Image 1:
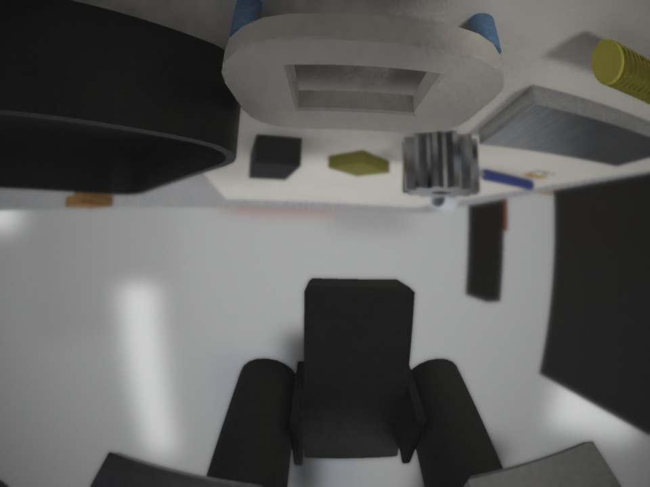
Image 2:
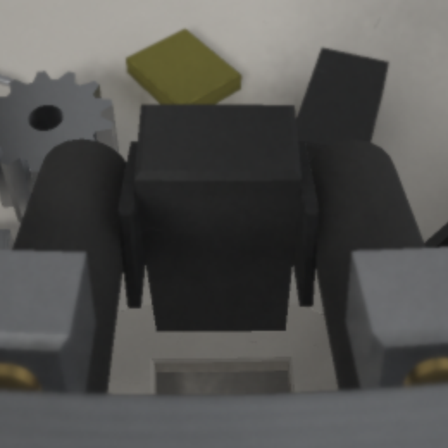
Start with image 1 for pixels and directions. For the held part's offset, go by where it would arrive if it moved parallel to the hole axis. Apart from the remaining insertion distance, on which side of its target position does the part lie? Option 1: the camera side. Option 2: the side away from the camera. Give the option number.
2
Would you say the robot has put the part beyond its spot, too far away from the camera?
Yes
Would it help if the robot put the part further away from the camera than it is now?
No
